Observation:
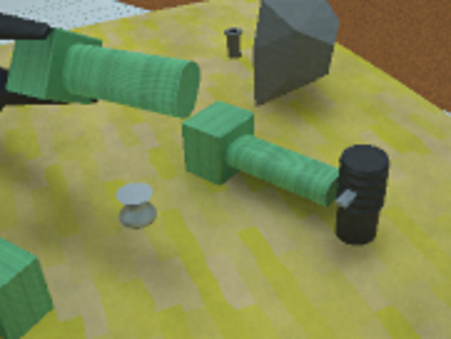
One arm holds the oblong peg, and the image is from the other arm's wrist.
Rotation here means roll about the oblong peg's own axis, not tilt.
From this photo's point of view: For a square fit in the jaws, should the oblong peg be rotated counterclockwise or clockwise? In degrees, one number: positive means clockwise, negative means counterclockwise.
31

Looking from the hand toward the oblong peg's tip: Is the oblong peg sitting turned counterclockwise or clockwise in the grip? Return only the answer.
clockwise

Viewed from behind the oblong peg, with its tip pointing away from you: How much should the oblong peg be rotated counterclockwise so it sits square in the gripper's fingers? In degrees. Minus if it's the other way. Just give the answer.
31

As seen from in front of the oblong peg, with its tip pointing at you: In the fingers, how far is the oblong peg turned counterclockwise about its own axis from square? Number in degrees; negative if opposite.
31
